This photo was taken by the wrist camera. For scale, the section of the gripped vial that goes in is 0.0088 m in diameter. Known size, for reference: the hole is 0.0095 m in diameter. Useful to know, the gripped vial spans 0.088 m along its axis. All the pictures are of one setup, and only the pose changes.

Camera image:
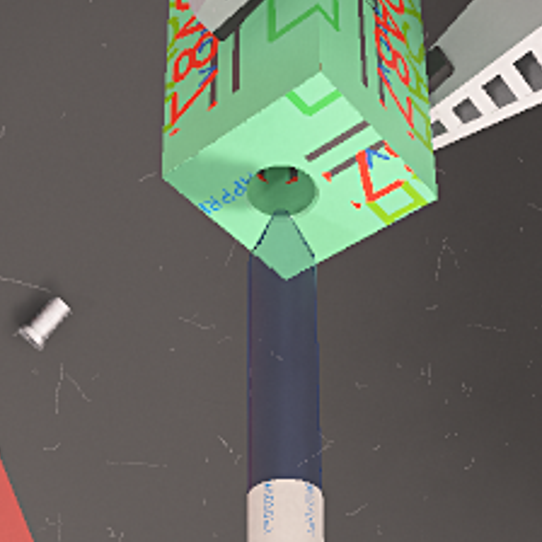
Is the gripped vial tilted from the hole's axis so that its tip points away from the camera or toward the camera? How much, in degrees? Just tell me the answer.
0°
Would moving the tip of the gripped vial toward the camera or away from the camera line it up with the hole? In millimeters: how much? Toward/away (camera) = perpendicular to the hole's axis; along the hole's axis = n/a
0.0 mm
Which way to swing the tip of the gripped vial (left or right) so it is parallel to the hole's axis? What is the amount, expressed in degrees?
0°
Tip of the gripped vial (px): (281, 214)
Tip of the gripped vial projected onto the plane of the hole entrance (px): (281, 194)

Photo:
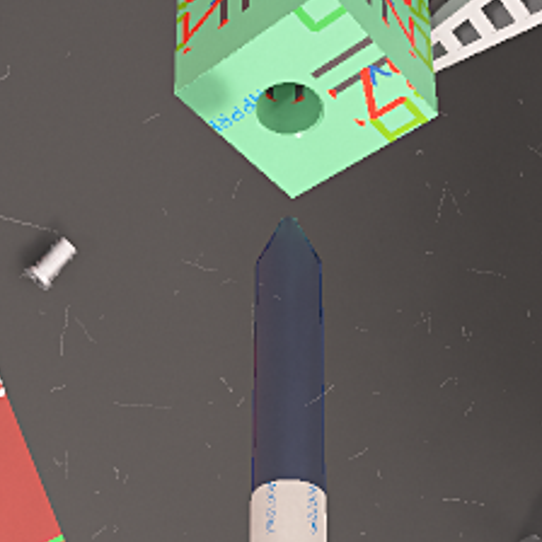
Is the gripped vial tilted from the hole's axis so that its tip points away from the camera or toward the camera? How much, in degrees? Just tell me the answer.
Away, 3°
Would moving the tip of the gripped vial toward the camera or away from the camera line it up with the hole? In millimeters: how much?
Toward, 0.1 mm
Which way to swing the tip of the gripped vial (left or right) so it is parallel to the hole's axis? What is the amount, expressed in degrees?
Left, 1°
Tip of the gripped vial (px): (288, 222)
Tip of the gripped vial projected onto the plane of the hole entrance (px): (287, 112)
